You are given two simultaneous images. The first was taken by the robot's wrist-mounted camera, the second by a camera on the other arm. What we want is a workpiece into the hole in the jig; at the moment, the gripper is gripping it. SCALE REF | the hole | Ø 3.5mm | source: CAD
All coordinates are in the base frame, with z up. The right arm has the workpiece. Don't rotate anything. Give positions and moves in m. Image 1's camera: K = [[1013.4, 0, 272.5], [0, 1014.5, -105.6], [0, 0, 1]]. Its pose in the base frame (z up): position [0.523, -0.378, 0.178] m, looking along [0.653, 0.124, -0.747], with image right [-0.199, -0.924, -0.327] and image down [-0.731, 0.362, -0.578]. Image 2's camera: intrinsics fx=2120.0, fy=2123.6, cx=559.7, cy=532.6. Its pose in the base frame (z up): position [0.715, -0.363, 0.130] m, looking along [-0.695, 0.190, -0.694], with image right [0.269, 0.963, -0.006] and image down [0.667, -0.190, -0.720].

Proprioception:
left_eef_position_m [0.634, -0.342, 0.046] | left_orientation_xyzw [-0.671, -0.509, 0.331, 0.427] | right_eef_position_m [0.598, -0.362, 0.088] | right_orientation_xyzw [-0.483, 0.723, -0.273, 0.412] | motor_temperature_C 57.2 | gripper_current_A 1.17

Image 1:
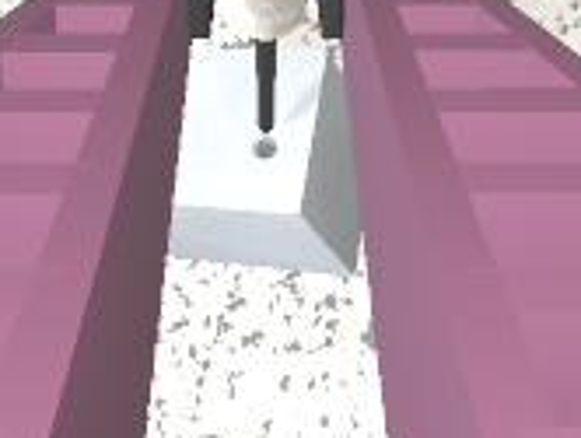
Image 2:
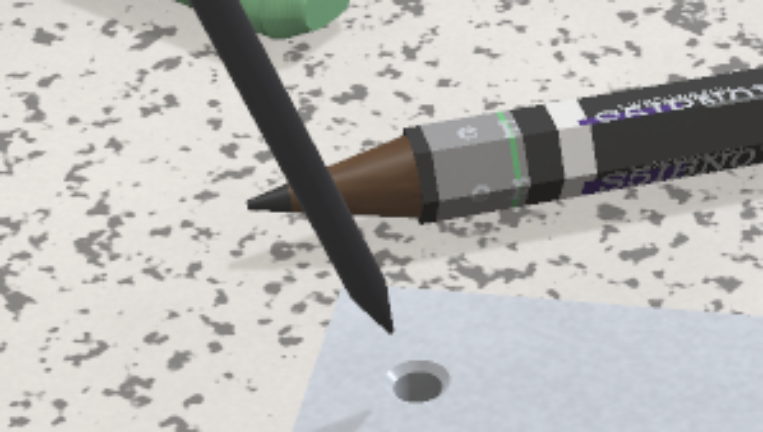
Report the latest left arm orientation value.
[-0.671, -0.509, 0.331, 0.427]
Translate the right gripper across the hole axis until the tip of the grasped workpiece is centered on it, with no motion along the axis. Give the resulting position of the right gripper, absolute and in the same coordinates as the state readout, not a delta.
[0.598, -0.360, 0.088]
